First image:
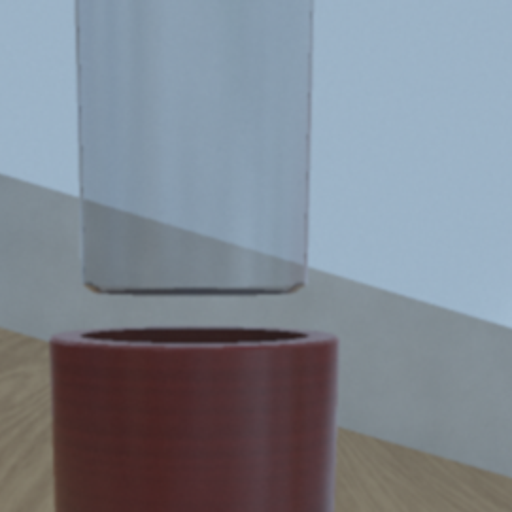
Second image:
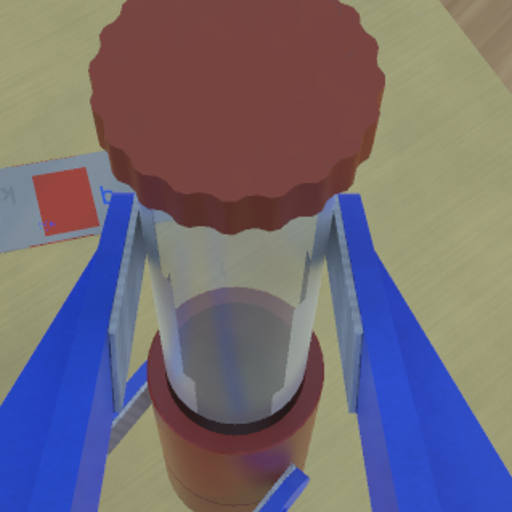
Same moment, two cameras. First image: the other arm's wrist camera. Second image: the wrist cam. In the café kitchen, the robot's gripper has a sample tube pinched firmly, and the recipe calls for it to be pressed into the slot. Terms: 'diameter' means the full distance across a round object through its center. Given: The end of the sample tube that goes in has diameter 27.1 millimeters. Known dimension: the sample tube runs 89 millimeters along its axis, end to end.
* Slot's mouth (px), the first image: [194, 334]
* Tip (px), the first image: [194, 291]
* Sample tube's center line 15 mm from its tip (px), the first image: [194, 160]
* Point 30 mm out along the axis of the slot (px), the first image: [194, 68]
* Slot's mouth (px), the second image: [235, 366]
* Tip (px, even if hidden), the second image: [235, 357]
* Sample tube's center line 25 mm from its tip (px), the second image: [235, 303]
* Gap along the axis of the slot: 5.1 mm
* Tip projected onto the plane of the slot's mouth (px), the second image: [235, 366]
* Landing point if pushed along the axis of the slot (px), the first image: [194, 334]

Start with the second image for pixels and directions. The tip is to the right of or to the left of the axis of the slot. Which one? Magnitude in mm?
0.0 mm

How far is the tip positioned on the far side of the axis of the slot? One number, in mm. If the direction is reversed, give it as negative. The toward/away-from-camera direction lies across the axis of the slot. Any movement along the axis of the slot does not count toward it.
0.0

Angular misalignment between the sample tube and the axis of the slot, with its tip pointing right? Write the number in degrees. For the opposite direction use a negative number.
0.0
